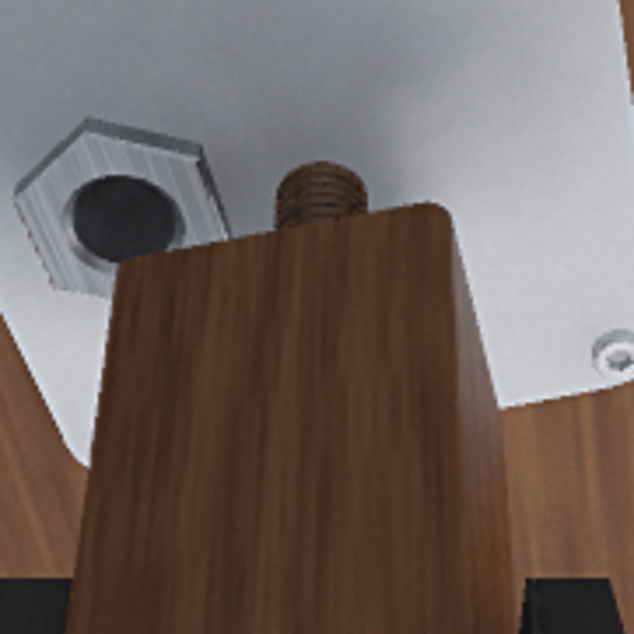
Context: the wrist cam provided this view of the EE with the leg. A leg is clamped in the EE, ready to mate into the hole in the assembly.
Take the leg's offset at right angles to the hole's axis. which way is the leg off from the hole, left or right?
right
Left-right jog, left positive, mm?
21 mm
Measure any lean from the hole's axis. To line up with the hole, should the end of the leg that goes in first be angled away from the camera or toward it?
away
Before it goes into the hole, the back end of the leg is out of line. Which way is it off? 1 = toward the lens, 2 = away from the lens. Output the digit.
2
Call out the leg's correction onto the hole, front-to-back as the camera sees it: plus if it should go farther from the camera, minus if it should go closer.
+6 mm
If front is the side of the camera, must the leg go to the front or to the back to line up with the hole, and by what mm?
To the back, 6 mm.
